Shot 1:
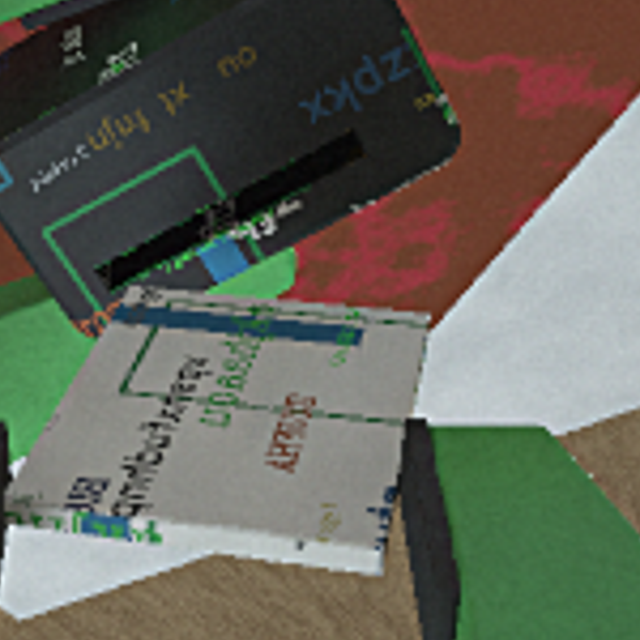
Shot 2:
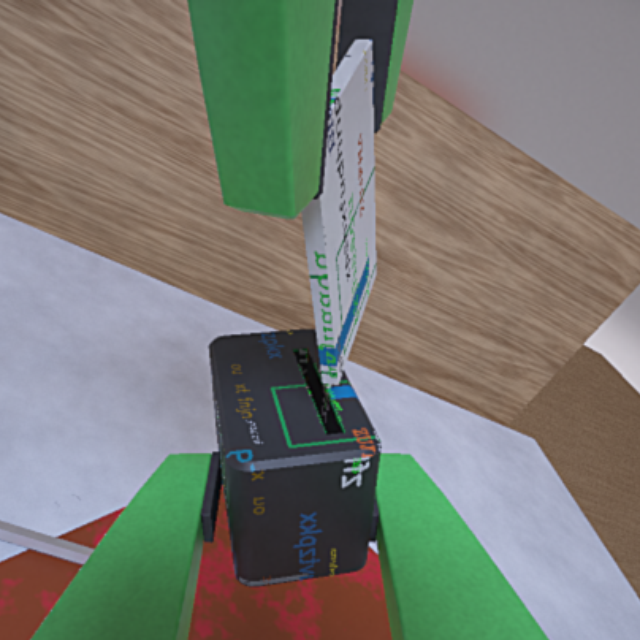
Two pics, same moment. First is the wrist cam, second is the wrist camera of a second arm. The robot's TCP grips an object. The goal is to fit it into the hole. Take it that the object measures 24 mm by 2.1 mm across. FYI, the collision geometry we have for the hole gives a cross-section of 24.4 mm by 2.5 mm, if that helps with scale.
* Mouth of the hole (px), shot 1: (228, 213)
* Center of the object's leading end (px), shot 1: (277, 310)
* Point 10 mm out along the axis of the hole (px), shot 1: (238, 269)
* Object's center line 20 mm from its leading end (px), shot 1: (225, 438)
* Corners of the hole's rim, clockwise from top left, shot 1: (96, 269), (352, 131), (366, 155), (111, 291)
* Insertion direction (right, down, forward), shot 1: [-0.02, -0.51, 0.86]
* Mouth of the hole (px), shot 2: (315, 385)
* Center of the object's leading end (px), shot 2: (351, 325)
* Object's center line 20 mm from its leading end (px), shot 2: (343, 194)
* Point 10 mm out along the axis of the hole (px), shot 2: (318, 325)
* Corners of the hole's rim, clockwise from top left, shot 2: (292, 348), (307, 347), (344, 431), (326, 433)
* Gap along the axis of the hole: 9.2 mm
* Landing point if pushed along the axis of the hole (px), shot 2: (347, 380)
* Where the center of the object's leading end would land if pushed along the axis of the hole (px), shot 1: (265, 257)

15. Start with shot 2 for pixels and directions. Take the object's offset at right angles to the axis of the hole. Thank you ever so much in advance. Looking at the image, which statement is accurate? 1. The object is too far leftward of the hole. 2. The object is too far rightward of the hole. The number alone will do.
2

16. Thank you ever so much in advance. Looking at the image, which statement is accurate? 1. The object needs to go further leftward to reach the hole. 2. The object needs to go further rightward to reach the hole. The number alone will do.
1

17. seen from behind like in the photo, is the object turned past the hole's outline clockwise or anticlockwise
clockwise

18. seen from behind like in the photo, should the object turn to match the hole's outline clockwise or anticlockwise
anticlockwise

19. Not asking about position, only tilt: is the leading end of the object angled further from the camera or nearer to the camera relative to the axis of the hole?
Further

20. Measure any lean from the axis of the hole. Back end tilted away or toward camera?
toward

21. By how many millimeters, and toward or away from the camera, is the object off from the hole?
2.1 mm away from the camera.

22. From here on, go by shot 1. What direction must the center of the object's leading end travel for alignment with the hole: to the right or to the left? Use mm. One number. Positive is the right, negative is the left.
-2.3

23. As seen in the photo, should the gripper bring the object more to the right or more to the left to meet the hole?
It should bring it more to the left.
